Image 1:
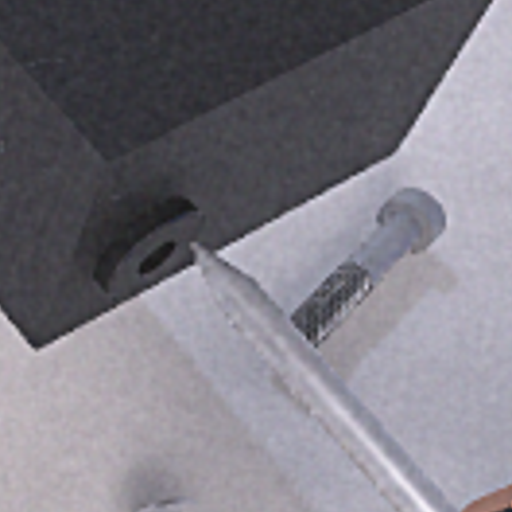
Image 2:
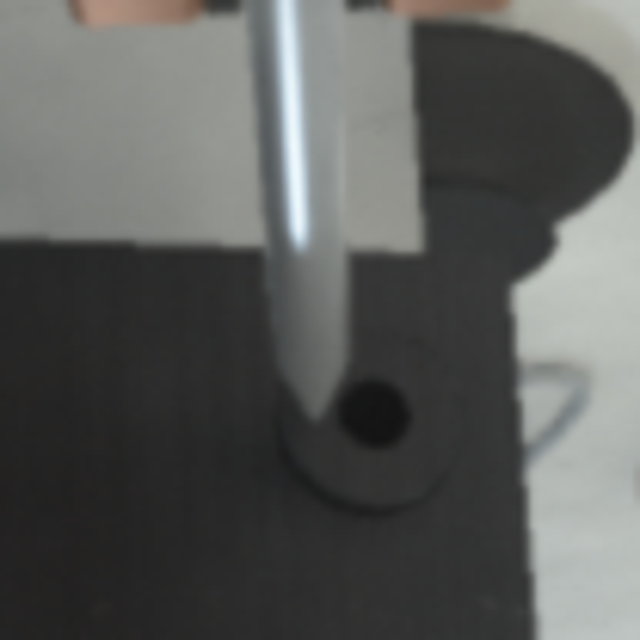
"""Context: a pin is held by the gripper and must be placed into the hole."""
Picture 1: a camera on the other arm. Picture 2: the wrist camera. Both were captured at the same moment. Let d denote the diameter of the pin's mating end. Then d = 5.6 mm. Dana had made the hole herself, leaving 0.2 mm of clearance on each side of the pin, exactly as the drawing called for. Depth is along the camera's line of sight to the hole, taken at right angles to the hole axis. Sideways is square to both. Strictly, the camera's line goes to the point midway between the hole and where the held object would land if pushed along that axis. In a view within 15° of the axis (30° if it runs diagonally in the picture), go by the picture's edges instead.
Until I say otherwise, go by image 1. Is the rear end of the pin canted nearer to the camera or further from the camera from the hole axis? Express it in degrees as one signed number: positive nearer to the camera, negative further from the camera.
-16.9
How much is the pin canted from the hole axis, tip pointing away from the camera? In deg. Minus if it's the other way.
-16.9
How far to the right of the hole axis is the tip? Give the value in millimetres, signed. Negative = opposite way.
+4
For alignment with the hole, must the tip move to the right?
no
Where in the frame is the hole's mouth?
(157, 257)
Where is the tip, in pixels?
(192, 243)
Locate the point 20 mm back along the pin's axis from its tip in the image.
(299, 365)
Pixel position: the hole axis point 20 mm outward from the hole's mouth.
(261, 377)
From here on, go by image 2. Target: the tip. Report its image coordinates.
(315, 416)
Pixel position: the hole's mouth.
(374, 414)
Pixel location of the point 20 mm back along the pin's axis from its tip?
(306, 253)
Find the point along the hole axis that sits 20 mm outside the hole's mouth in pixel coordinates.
(427, 313)
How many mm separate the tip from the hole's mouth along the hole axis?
1 mm
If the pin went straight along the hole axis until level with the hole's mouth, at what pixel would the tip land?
(313, 419)
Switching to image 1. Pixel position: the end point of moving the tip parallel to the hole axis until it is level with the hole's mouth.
(188, 239)
